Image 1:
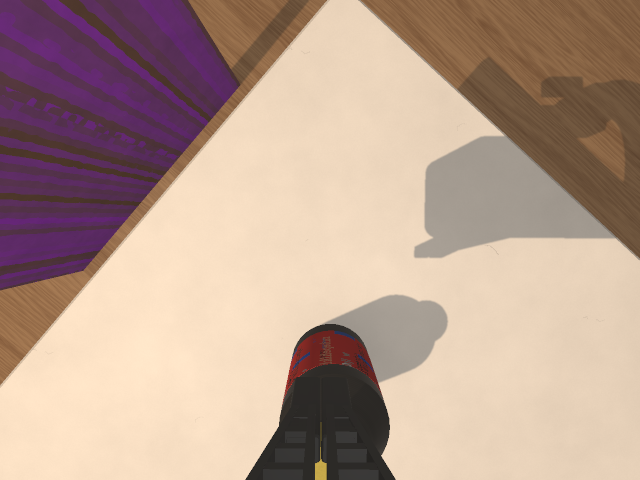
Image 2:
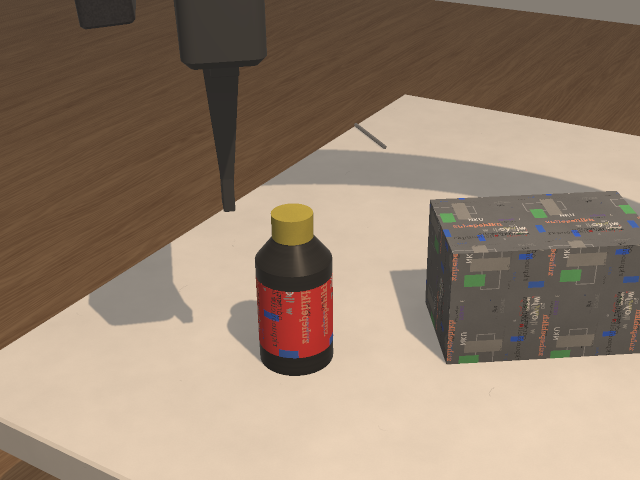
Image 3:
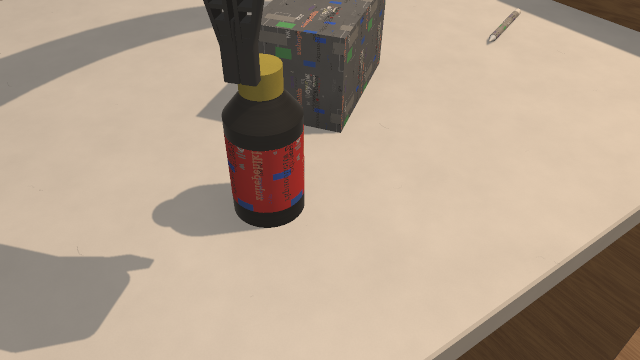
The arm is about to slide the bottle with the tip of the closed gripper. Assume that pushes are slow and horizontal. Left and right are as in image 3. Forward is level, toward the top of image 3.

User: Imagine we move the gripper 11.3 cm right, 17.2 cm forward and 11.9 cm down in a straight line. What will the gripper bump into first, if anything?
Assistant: The bottle
